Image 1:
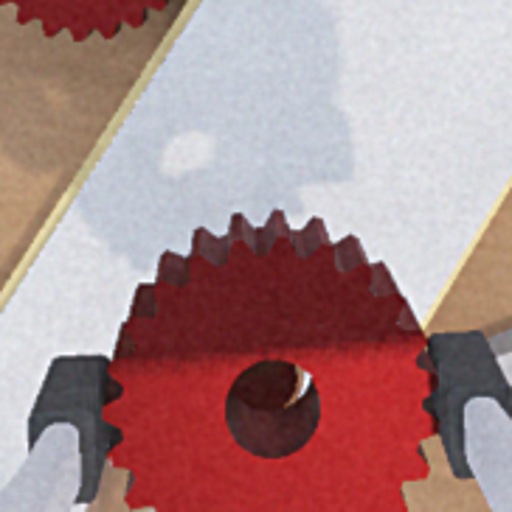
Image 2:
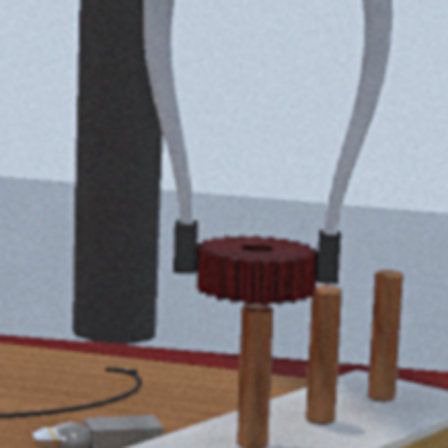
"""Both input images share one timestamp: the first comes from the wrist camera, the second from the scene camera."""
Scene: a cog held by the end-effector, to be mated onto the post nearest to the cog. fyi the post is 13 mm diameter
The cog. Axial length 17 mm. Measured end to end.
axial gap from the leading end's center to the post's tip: 7.0 mm
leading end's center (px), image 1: (268,365)
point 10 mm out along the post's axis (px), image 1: (265,406)
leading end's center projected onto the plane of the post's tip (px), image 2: (255,308)
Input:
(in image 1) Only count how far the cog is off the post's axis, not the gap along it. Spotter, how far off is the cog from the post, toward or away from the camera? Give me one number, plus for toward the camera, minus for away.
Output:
+4.7 mm
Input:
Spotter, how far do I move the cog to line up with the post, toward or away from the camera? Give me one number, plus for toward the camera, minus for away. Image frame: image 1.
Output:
-4.7 mm
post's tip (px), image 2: (257,305)
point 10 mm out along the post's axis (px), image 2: (258,280)
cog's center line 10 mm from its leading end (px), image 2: (256,265)
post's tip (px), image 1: (263,379)
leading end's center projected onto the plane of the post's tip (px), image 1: (267,348)
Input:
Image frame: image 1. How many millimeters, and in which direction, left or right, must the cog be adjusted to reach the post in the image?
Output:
0.8 mm, left
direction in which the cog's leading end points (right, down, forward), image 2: [-0.07, 0.92, 0.38]
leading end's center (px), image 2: (256,290)
